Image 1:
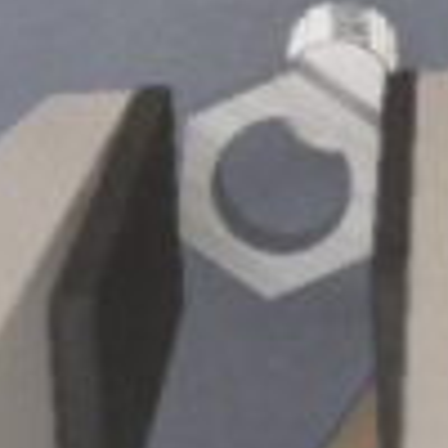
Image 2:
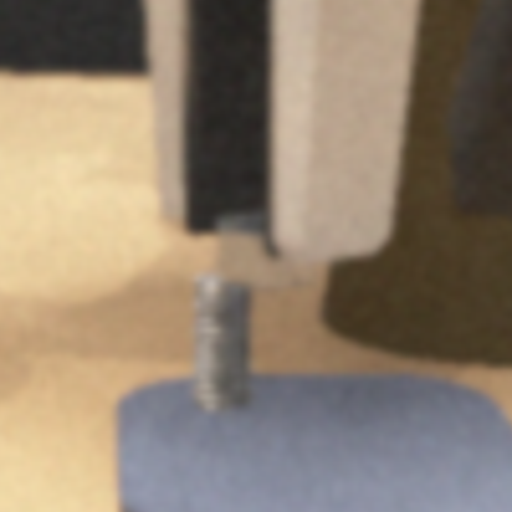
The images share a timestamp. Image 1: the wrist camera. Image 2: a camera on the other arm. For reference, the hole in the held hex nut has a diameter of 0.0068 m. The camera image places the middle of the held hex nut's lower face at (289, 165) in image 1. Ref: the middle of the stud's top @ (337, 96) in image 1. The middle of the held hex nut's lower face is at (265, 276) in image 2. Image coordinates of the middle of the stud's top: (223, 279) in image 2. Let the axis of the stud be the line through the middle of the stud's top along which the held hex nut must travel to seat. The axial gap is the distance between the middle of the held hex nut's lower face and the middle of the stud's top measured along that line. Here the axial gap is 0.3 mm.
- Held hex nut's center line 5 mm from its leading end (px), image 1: (282, 185)
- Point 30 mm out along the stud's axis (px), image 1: (317, 219)
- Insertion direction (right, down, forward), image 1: [-0.10, -0.06, 0.99]
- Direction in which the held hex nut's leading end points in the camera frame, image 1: [-0.07, -0.06, 1.00]
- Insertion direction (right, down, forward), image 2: [-0.01, 0.99, 0.16]
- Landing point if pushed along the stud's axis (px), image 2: (265, 279)
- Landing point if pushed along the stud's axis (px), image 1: (289, 164)
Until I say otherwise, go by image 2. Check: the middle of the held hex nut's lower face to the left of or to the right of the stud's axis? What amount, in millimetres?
Right, 4.1 mm
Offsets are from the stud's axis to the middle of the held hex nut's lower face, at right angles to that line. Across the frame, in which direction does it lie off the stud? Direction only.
right
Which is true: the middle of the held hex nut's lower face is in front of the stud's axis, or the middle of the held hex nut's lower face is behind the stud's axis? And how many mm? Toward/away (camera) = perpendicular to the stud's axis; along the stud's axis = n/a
Behind, 0.3 mm
